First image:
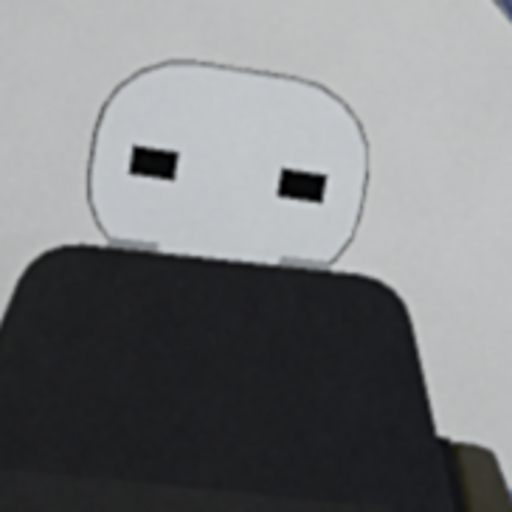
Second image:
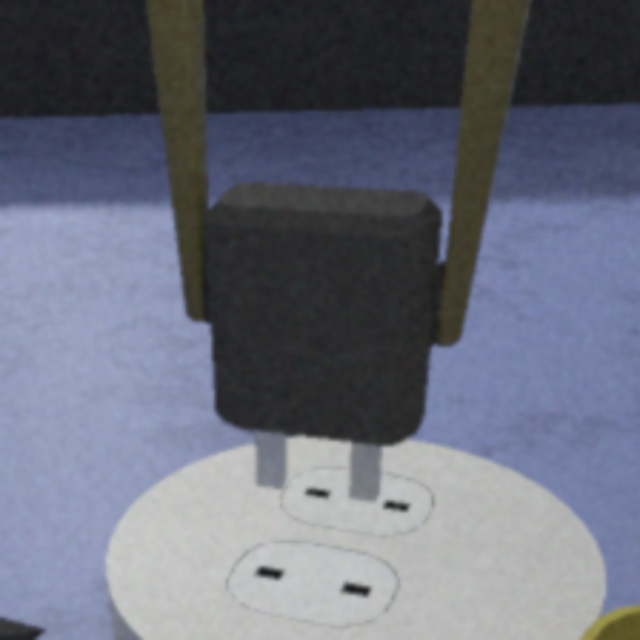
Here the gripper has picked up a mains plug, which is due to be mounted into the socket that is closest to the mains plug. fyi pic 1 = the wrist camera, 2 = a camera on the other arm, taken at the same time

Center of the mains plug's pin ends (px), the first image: (218, 262)
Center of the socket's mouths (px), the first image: (228, 174)
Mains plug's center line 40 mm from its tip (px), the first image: (202, 442)
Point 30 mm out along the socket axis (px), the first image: (217, 272)
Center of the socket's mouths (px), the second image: (312, 581)
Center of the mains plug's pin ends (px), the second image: (317, 490)
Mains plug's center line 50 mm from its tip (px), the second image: (321, 278)
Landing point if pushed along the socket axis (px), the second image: (314, 578)
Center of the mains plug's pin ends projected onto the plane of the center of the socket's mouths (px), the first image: (226, 183)
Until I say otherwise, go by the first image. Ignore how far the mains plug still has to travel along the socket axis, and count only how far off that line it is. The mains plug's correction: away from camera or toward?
Toward the camera.
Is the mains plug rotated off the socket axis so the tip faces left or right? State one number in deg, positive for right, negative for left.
0
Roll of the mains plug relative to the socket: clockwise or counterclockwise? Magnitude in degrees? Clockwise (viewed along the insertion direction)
Counterclockwise, 2 deg
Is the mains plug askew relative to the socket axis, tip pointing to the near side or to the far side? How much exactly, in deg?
Far side, 2 deg
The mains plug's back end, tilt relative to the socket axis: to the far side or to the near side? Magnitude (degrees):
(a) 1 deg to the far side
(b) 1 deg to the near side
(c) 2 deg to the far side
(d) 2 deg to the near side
d
